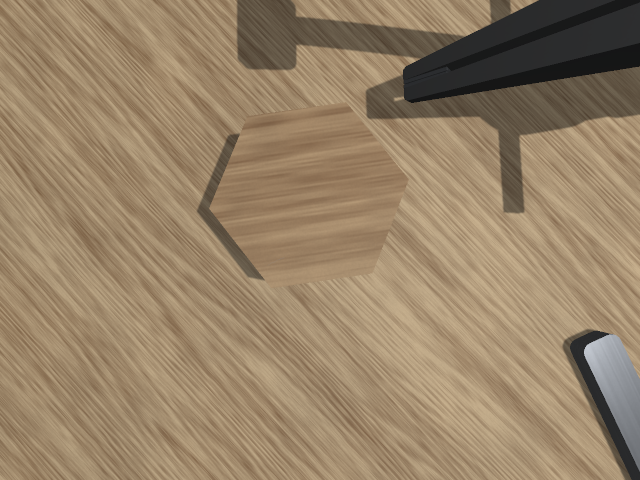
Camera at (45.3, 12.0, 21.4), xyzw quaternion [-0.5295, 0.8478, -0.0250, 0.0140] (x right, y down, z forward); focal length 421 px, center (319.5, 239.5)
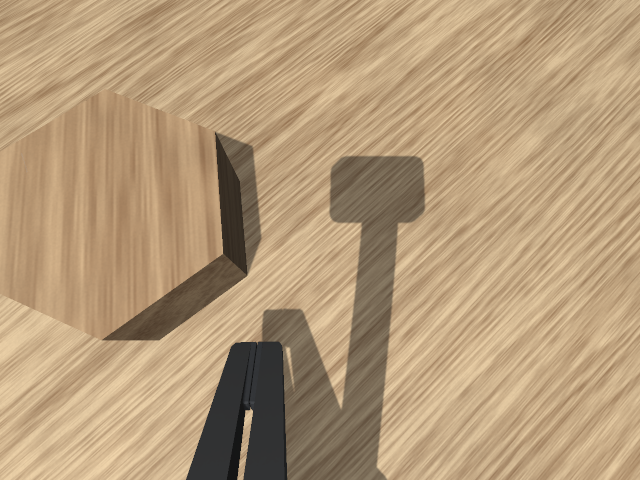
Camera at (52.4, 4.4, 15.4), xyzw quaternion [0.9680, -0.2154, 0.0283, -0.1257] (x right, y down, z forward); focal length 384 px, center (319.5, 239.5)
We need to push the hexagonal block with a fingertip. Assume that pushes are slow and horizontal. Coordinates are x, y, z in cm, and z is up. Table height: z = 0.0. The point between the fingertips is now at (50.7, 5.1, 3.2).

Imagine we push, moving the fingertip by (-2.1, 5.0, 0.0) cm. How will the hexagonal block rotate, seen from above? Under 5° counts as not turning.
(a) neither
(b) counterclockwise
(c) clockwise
a
